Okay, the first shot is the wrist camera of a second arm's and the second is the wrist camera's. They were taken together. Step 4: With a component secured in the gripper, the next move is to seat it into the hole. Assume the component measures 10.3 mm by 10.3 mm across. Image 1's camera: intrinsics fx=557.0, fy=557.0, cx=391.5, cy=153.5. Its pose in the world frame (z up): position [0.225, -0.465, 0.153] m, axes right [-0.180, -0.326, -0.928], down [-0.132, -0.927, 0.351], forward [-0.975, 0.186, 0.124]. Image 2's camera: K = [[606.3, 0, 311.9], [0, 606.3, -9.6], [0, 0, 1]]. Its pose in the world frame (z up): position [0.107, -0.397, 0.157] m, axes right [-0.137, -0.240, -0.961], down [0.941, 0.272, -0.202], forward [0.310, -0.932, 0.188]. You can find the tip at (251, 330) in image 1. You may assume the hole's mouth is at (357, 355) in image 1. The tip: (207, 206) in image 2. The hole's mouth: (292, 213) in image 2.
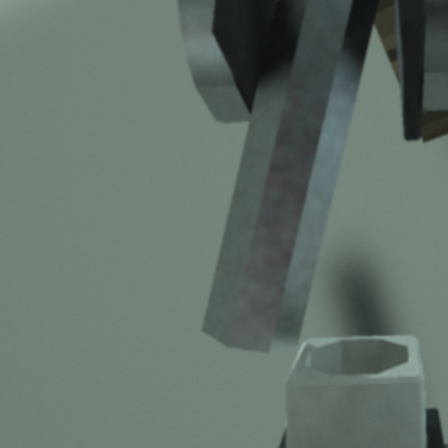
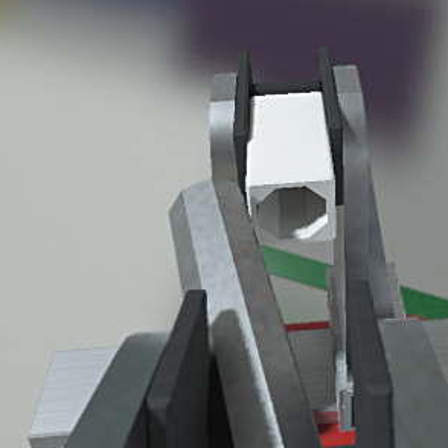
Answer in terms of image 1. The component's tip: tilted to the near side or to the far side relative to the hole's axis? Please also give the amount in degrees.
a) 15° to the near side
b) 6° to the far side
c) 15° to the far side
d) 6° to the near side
b
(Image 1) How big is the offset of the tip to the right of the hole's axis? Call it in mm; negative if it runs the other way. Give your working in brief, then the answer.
Tip at (251, 330), hole at (357, 355)
Gap along the axis ≈ 1.7 mm
Pushed straight in, it lands at (251, 345)
Its miss has a component of 105.6 px left
Scale that way ≈ 9.43 px/mm
Offset = 105.6 / 9.43 = 11.2 mm
Answer: -11.2
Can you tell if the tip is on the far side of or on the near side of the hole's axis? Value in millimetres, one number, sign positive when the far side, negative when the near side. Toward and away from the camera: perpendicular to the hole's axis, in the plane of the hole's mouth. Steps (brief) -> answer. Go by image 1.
Image 1: tip at (251, 330), hole at (357, 355)
Image 2: tip at (207, 206), hole at (292, 213)
Let g be the gap along the axis, d the offset away from image 1's camera, and s the offset to the right in image 1
s ≈ -11.2 mm
In image 1 it looks 3.2 mm out along the axis: 0.95 g + 0.32 d + 0.03 s = 3.2
In image 2 it looks -1.7 mm out along the axis: 0.72 g - 0.68 d - 0.12 s = -1.7
Solving: g = 1.6 mm, d = 6.2 mm
Answer: 6.2
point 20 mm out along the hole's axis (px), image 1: (351, 162)
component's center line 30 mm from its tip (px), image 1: (312, 67)
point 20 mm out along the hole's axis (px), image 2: (298, 340)
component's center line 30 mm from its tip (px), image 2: (261, 424)
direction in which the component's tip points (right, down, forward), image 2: [-0.33, -0.45, 0.83]
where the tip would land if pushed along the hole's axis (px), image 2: (208, 198)
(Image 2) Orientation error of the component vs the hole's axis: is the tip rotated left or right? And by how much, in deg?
left, 16°
